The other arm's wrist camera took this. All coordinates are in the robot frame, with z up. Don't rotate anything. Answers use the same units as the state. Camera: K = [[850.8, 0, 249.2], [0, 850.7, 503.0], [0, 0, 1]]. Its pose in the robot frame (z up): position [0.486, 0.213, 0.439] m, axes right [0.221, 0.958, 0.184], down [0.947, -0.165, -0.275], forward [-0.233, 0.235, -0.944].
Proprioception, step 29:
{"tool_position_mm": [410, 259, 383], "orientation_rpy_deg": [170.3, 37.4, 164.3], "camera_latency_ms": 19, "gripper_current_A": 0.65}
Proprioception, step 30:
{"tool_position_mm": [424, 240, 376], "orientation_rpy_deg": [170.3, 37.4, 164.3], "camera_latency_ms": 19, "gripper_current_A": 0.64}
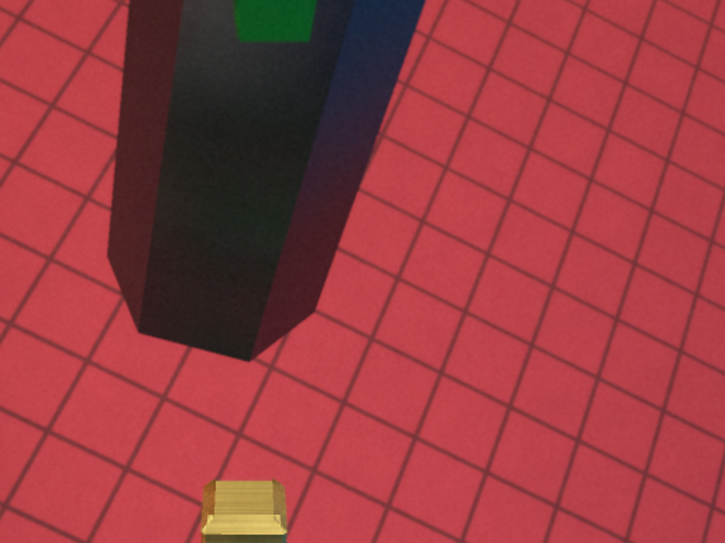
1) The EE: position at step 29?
[410, 259, 383]
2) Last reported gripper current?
0.64 A
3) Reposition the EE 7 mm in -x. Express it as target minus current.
[-7, 0, 0]
